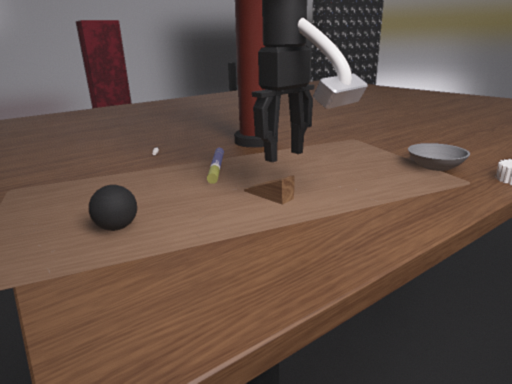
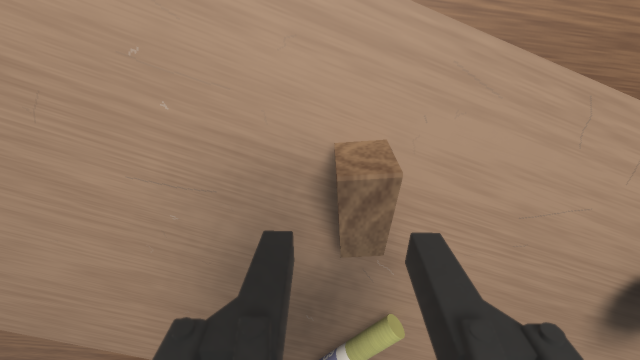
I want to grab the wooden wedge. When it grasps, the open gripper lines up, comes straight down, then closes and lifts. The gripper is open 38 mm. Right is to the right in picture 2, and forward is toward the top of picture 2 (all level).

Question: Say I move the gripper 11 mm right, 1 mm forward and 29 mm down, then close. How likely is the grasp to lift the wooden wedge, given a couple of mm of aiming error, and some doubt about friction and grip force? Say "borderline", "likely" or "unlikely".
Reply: borderline

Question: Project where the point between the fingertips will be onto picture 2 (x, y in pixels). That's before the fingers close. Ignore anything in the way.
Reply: [371, 199]

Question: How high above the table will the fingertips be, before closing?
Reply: 28 mm

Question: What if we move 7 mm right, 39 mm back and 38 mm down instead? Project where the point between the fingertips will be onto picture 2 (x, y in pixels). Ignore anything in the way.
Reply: [355, 255]

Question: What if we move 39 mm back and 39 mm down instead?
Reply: [340, 253]

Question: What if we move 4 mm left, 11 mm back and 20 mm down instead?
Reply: [334, 234]

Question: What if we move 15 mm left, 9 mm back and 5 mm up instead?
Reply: [306, 279]

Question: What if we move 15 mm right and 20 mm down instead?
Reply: [384, 213]

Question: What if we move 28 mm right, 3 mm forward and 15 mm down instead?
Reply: [423, 214]

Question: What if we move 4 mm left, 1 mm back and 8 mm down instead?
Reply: [338, 234]

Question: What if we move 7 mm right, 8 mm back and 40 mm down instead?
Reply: [358, 202]
